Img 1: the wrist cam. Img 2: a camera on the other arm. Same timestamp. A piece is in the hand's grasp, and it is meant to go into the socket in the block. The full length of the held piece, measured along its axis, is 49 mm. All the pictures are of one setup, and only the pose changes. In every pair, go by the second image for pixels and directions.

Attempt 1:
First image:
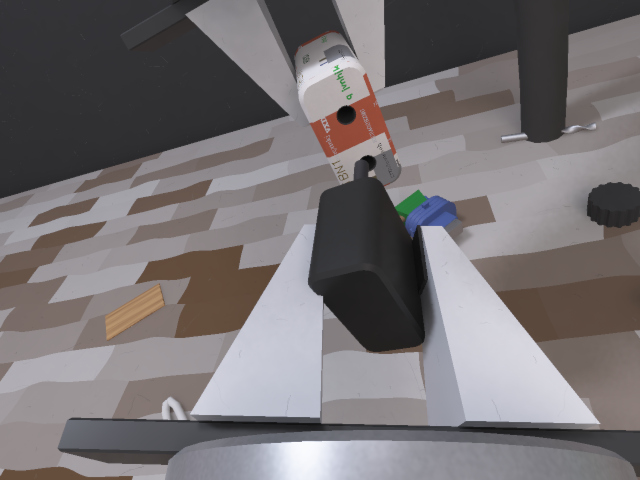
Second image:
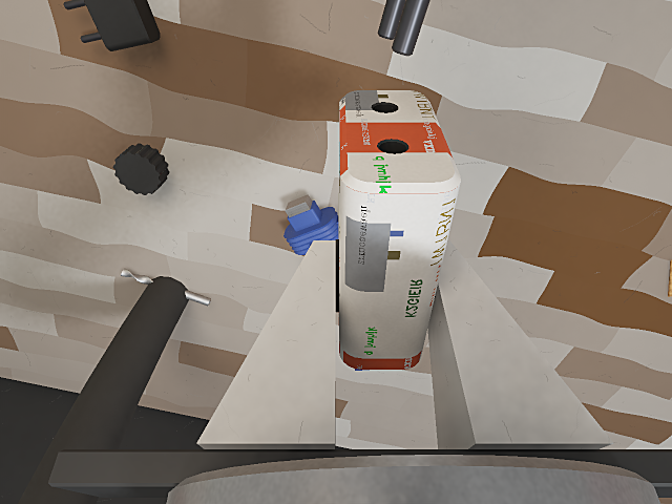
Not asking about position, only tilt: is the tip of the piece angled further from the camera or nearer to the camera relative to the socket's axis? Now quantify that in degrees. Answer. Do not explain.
9 degrees nearer
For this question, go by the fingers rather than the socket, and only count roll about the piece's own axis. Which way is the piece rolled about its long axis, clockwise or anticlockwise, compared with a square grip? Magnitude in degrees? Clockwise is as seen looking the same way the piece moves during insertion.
28 degrees anticlockwise
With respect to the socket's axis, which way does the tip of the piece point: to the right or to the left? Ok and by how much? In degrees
13 degrees left
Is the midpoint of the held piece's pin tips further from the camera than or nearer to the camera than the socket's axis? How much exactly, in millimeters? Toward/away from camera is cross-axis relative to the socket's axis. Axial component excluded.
10.9 mm further
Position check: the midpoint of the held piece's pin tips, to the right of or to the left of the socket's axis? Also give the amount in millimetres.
0.6 mm left
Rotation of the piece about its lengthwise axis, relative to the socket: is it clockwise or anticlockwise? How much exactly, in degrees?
3 degrees anticlockwise
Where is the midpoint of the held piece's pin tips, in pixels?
[392, 44]
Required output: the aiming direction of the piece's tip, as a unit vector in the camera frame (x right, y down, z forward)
[-0.25, 0.80, 0.54]

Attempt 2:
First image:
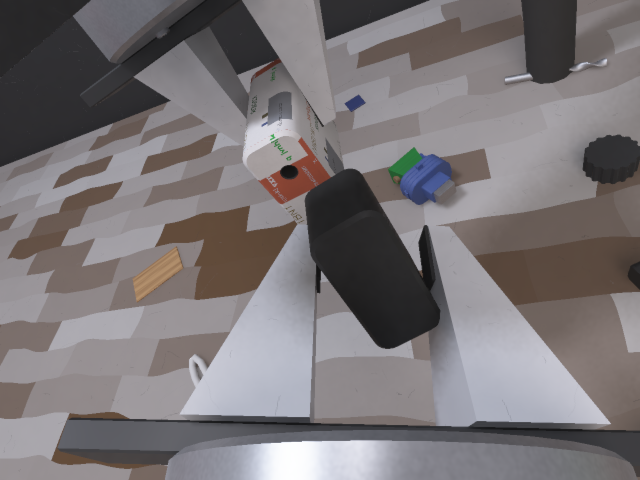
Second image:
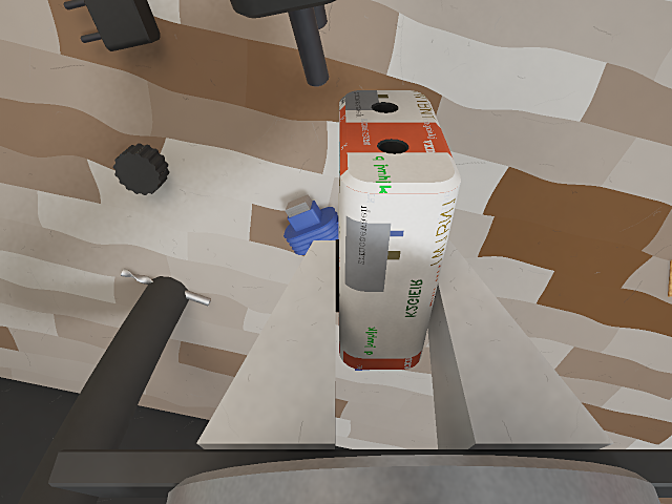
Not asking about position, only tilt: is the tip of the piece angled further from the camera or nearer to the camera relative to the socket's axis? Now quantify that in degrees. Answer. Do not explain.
17 degrees further
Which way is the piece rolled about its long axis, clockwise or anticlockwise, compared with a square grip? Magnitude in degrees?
32 degrees anticlockwise
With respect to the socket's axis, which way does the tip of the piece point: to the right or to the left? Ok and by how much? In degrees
10 degrees right
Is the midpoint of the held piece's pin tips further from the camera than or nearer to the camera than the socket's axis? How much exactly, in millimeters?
3.9 mm further
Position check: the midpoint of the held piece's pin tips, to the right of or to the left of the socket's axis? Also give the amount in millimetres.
15.3 mm left
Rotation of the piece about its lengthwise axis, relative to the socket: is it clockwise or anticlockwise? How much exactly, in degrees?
0 degrees
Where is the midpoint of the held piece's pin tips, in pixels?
[318, 51]
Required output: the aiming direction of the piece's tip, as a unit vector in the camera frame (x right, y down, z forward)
[0.18, 0.52, 0.84]

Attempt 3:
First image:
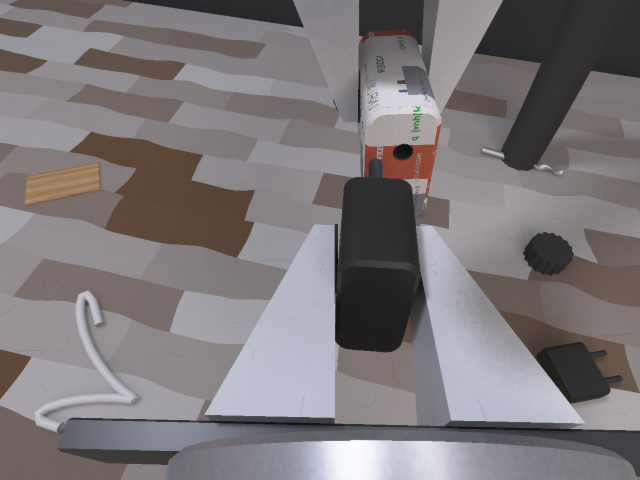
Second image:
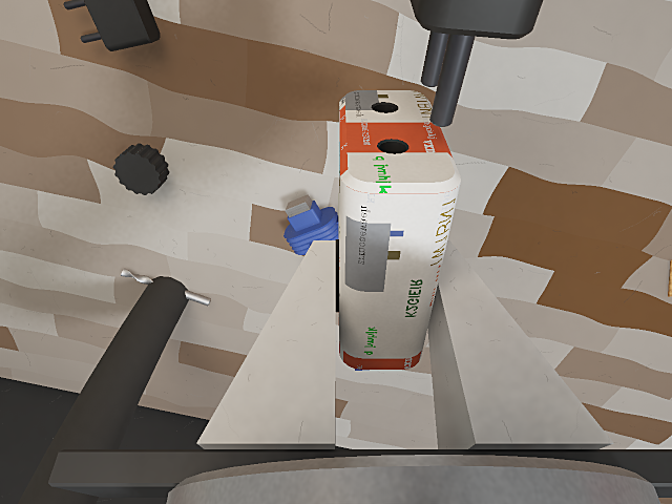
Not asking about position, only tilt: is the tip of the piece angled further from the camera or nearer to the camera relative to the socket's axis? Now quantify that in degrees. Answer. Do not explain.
1 degree further
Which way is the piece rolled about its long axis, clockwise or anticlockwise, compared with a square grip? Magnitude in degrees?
0 degrees
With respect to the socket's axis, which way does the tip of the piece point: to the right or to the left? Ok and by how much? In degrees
4 degrees left
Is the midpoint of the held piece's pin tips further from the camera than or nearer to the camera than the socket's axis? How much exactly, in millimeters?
2.1 mm further
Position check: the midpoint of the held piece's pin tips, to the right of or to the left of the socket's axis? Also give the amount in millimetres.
9.1 mm right
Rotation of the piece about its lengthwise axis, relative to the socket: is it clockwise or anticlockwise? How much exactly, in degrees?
3 degrees clockwise
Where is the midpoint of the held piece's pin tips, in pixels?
[434, 102]
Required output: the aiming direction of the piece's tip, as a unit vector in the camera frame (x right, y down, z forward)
[-0.06, 0.73, 0.68]
